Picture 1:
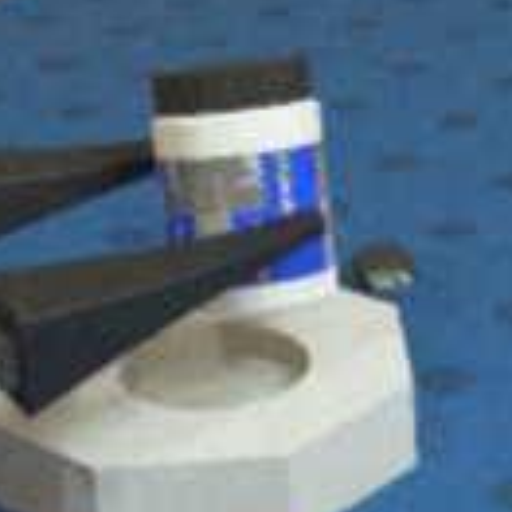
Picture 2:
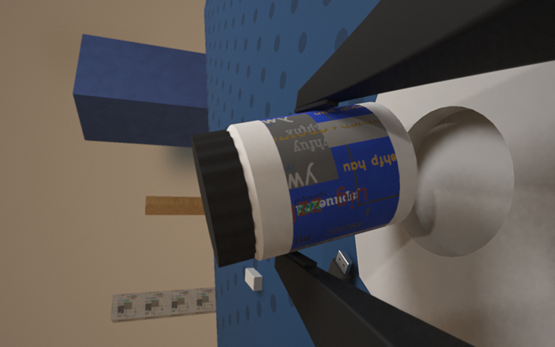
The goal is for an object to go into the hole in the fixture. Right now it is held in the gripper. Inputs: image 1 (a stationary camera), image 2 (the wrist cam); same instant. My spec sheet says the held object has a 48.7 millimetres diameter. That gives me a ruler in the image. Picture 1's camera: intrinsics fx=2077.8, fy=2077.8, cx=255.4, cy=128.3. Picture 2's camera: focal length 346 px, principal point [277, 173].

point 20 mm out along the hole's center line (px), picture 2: [398, 179]
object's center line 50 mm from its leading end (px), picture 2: [260, 189]
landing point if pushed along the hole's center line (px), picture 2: [418, 165]
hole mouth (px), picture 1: [214, 365]
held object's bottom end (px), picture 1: [255, 302]
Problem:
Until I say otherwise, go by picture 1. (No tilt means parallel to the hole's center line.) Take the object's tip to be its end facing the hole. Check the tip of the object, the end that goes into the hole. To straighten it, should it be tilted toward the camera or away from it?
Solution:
Away from it
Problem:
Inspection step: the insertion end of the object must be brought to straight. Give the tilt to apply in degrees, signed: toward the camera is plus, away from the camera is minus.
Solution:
-15°
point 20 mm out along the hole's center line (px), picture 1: [209, 304]
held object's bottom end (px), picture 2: [380, 163]
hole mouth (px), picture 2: [440, 181]
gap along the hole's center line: 19.1 mm
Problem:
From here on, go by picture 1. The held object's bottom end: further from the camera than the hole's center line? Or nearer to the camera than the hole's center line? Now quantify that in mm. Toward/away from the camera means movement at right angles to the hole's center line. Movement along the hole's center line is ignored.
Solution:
further, 0.3 mm
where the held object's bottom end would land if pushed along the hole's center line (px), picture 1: [260, 361]
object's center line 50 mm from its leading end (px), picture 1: [237, 134]
